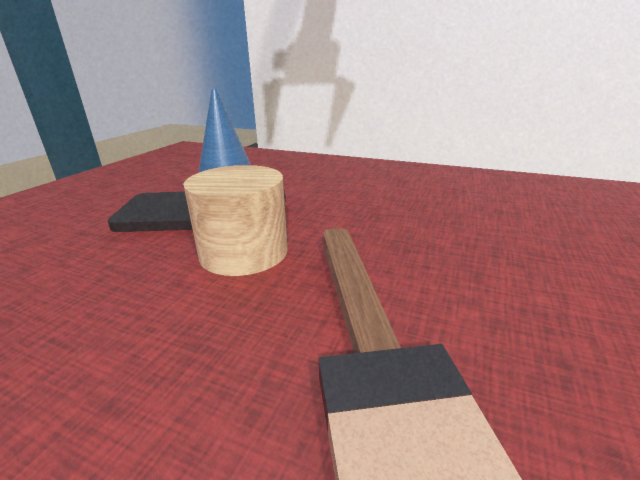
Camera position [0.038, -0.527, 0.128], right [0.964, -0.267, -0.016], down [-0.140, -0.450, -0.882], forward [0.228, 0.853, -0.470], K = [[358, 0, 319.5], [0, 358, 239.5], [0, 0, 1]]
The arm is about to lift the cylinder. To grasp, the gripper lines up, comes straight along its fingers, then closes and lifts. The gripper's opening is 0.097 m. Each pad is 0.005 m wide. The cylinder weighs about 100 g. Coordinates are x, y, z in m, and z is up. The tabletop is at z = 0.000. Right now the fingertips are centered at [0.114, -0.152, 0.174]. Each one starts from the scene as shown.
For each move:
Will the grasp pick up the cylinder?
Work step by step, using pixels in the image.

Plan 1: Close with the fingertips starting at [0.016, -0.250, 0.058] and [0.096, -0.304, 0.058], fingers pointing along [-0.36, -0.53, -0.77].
Open fingertips: [192, 158] and [316, 169]
Their height above the table: 0.058 m
Way in: clear.
Between the pads: nothing. They close 0.003 m short of it.
Answer: No.

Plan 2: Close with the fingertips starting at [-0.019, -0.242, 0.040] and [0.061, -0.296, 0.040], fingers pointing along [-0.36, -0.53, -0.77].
Open fingertips: [149, 182] and [264, 195]
Their height above the table: 0.040 m
Way in: a finger hits the cylinder at [275, 169].
Answer: No.

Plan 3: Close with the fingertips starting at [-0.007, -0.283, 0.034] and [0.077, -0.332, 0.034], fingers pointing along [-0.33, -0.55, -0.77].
Open fingertips: [162, 209] and [298, 222]
Their height above the table: 0.034 m
Way in: clear.
The fingers overlap it by 0.028 m from their tips.
Width at the pads: 0.061 m
Once gripped, the pads press on it head-on.
Weight: about 100 g
Center of mass: [239, 217]
The pads can hold that.
Answer: Yes.
